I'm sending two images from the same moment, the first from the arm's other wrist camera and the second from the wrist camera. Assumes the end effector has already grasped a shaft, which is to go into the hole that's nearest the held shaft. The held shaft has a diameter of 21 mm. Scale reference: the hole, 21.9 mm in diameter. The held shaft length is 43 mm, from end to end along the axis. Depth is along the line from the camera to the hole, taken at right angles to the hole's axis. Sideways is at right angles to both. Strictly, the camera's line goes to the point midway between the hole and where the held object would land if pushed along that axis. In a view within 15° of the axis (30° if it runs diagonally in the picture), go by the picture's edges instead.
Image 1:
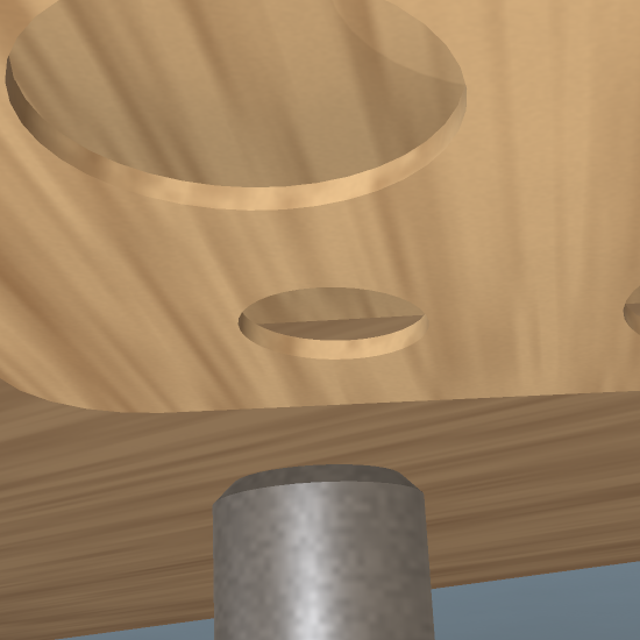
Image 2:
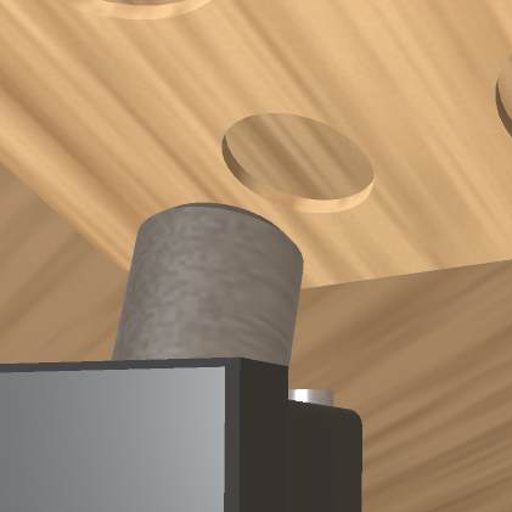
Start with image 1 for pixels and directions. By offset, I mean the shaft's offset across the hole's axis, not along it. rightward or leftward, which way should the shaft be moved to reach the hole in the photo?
rightward

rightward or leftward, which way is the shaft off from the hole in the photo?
leftward

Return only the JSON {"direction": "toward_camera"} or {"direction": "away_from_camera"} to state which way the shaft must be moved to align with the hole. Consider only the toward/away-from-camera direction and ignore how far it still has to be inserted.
{"direction": "away_from_camera"}

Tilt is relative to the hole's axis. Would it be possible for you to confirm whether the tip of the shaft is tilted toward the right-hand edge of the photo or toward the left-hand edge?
It is tilted toward the left-hand edge.

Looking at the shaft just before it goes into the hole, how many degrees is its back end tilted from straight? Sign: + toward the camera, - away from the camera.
-5°
